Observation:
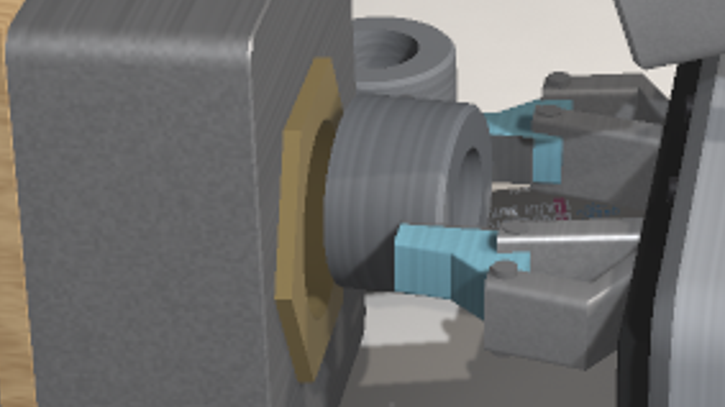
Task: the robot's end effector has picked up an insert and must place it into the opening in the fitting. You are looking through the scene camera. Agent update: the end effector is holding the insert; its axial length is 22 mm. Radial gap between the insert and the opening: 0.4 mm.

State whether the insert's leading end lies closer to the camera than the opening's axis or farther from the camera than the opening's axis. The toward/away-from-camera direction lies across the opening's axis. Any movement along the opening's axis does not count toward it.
Farther
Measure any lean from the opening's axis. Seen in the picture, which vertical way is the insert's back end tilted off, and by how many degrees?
Down, 4°
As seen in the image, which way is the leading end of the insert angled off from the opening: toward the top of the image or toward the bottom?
top
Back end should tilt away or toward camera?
away
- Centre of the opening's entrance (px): (322, 219)
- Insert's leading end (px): (353, 189)
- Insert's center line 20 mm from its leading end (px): (457, 200)
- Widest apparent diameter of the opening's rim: 201 px
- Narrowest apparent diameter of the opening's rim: 37 px
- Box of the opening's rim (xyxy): [303, 119, 340, 319]
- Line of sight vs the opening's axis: 80°
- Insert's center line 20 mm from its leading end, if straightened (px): (460, 193)
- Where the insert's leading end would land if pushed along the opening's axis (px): (332, 189)
